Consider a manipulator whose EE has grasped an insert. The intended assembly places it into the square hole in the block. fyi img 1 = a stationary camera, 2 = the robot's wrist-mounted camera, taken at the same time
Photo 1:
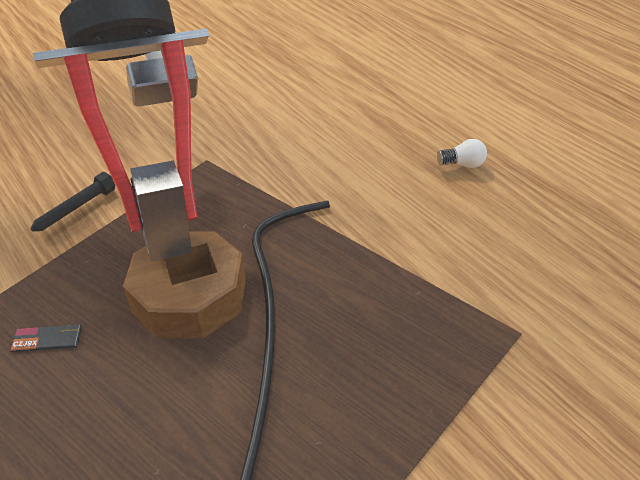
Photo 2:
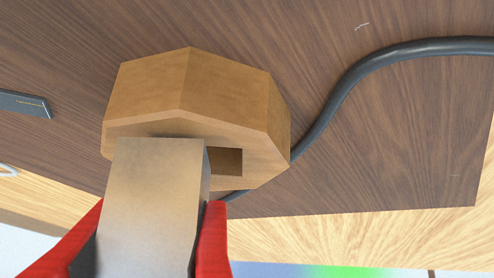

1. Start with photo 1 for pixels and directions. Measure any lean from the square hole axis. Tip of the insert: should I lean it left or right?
Right.

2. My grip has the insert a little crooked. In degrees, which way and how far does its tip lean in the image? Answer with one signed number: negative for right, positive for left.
3.1°

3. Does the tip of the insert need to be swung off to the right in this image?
Yes.

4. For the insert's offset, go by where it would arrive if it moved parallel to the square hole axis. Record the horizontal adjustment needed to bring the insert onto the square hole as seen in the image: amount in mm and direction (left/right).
12.0 mm right

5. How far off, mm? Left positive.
12.0 mm

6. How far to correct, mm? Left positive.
-12.0 mm

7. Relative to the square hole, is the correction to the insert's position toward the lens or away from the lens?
Toward the lens
